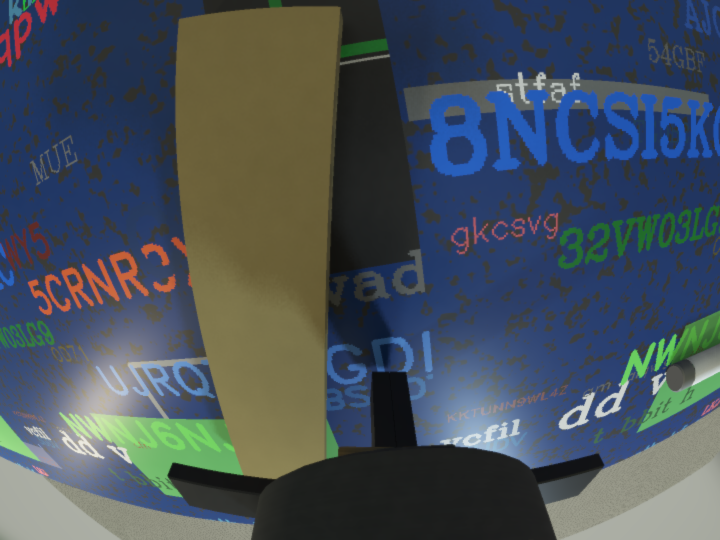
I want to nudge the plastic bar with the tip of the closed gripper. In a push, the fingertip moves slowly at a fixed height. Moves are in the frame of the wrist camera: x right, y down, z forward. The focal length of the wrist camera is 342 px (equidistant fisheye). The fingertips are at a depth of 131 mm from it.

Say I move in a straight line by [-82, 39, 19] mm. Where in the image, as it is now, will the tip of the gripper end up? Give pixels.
[220, 435]

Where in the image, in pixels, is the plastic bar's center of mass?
[265, 332]

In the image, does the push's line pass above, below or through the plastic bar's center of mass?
Below it

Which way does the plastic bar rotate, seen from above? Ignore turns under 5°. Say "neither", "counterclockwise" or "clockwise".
clockwise
